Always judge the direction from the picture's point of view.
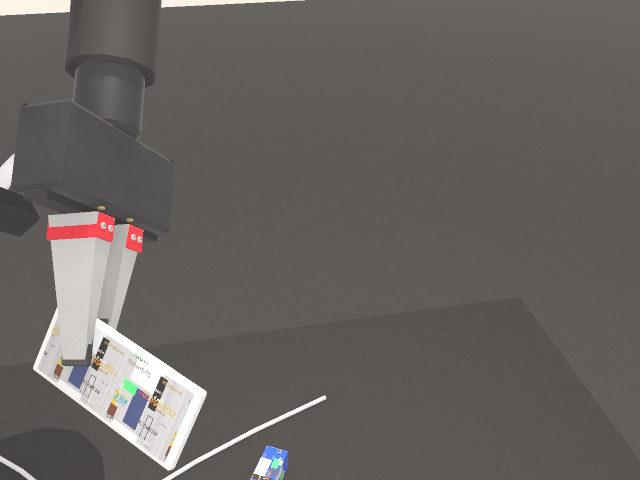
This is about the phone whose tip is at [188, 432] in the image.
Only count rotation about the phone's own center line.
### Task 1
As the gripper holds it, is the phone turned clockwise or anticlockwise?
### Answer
Anticlockwise
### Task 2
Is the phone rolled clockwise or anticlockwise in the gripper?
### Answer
Anticlockwise
